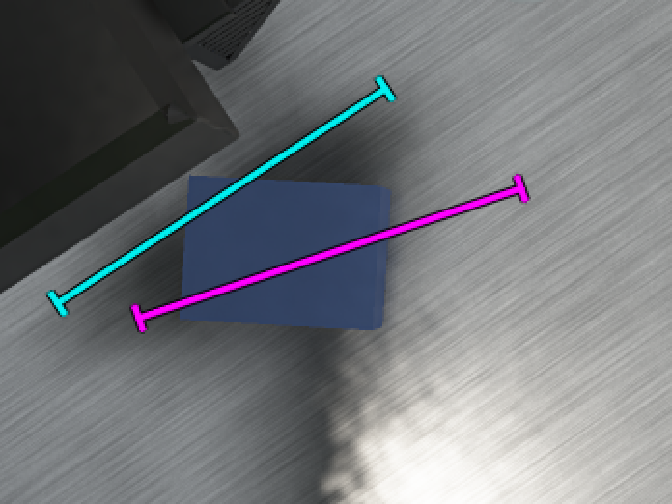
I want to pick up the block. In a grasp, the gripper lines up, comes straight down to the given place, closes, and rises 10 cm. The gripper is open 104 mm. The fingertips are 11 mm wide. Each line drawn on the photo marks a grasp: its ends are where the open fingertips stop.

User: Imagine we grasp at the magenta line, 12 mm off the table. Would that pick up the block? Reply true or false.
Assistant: true
